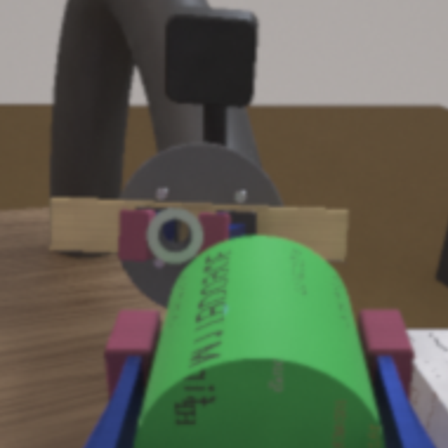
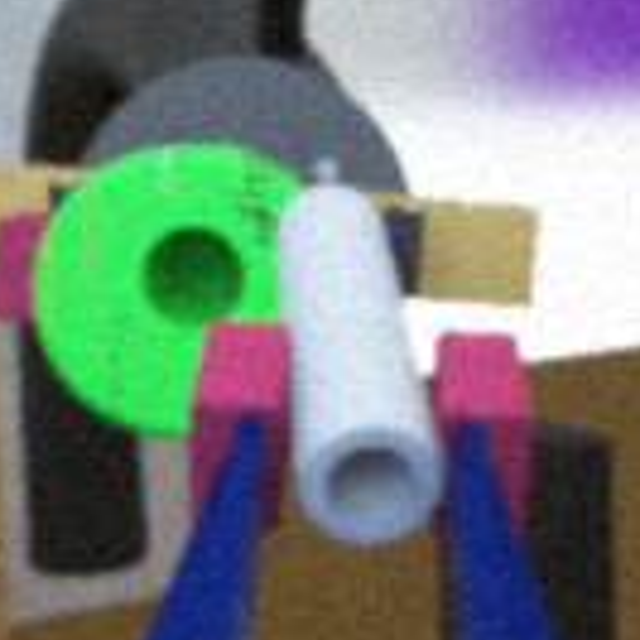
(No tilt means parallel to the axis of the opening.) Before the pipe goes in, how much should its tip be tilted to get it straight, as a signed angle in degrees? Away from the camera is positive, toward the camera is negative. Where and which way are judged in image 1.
+21°

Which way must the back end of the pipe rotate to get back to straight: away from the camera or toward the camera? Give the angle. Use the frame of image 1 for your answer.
Toward the camera, 21°

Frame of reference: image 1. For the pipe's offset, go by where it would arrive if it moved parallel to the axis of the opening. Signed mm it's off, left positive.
19.7 mm

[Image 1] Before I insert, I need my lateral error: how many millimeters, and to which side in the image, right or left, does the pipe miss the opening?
19.7 mm, left

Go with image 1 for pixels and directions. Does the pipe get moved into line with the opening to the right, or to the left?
right

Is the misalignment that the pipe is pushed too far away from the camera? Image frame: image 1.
No

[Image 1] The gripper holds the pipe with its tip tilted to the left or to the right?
The tip is tilted to the right.

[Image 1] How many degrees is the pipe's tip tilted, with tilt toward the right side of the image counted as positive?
3°
